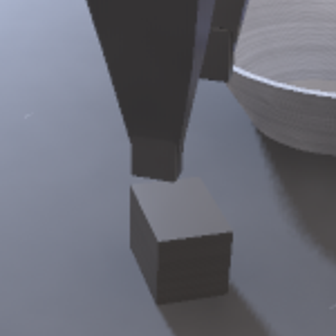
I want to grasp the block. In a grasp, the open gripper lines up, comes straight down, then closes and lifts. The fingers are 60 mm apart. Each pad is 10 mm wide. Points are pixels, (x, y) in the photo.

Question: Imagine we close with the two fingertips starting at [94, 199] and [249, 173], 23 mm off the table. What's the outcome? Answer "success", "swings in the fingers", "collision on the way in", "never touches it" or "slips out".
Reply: success
